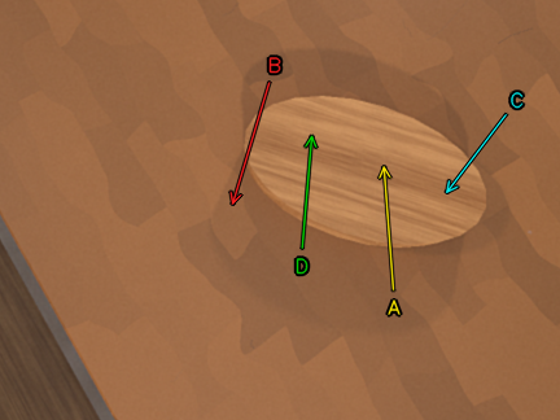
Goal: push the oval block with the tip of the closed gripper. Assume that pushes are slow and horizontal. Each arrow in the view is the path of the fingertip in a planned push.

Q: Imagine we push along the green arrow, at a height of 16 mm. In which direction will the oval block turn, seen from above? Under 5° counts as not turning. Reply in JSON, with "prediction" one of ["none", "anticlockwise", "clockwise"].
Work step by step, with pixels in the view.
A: The push goes from (302, 248) to (311, 136).
In the view, it goes mostly up.
The center of mass is at (360, 172).
The push's line passes left of the center of mass.
Pushing up, left of the center of mass, turns it clockwise.
Answer: {"prediction": "clockwise"}
